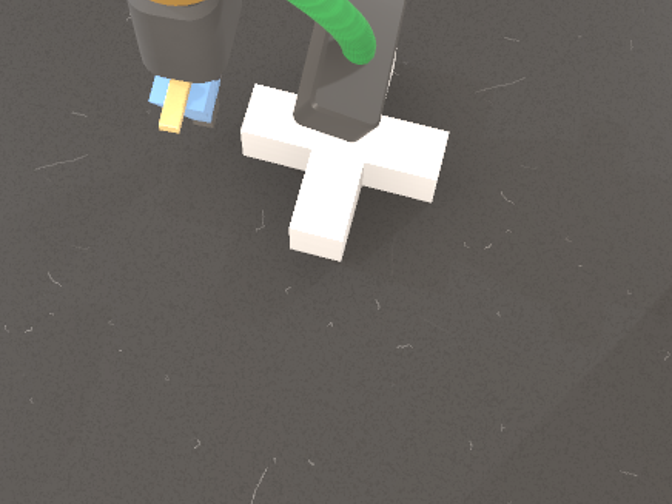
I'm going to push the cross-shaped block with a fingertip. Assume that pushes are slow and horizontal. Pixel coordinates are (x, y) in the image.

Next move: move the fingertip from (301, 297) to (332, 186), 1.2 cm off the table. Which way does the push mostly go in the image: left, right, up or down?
up

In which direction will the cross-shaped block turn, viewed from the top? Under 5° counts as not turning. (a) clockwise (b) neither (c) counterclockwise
b
